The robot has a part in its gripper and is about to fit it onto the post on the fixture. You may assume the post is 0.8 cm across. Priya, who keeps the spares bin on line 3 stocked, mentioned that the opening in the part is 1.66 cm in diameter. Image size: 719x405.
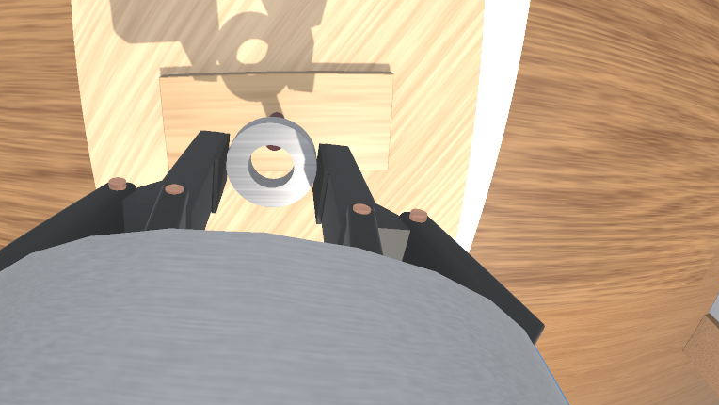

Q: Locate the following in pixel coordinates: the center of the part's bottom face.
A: (272, 158)
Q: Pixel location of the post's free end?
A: (274, 141)
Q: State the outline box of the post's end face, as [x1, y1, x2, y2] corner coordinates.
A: [264, 132, 284, 150]
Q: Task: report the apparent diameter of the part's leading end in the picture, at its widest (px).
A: 87 px
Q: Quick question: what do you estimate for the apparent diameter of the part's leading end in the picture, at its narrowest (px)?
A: 80 px
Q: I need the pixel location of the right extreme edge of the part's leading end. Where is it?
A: (316, 163)
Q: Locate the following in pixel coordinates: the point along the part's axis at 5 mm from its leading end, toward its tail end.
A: (271, 163)
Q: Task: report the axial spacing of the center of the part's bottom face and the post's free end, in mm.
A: 16.9 mm
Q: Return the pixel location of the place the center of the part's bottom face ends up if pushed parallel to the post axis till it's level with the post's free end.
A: (274, 143)
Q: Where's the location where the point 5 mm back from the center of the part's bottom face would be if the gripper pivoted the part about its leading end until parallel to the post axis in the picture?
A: (272, 163)
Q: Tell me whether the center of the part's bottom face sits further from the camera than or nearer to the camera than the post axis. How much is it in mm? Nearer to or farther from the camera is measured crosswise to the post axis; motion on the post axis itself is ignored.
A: further, 0.8 mm
